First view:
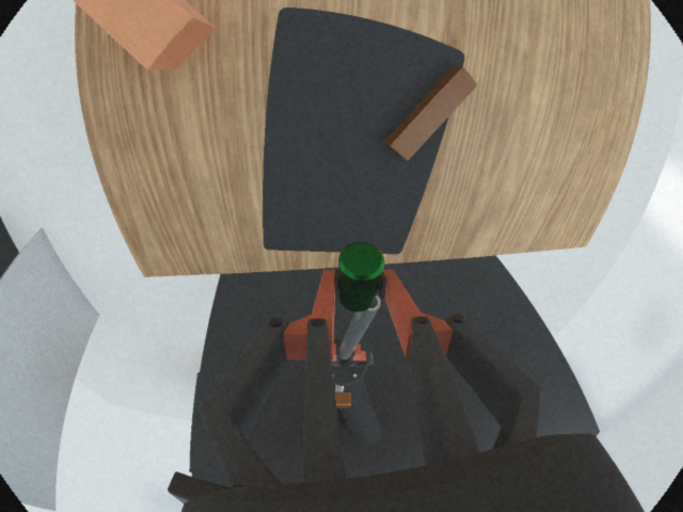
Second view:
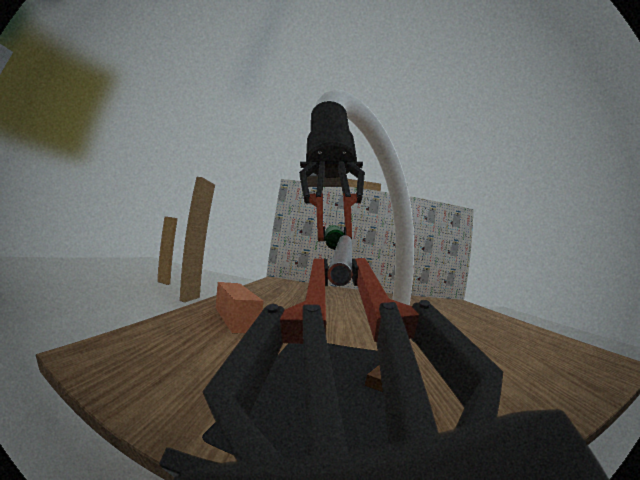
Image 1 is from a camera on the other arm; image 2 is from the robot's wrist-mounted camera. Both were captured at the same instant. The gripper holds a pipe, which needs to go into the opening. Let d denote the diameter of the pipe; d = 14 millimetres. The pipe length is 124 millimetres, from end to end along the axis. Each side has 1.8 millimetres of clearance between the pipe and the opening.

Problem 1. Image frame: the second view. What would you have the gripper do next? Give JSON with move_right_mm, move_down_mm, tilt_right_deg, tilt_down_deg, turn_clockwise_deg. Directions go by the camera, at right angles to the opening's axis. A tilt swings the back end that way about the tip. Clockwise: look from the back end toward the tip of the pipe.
{"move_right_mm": -9.7, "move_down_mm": -0.2, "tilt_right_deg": 7, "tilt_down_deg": 3, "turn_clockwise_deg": 0}
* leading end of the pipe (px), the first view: [370, 301]
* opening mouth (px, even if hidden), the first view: [356, 295]
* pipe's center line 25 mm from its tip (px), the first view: [362, 317]
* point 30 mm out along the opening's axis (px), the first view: [354, 313]
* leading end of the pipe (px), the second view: [345, 241]
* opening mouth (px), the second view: [335, 239]
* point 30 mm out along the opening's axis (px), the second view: [337, 245]
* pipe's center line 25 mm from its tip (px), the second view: [344, 245]
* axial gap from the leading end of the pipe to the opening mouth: 10.1 mm
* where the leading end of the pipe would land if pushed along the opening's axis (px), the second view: [344, 240]
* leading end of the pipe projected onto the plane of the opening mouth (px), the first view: [372, 294]
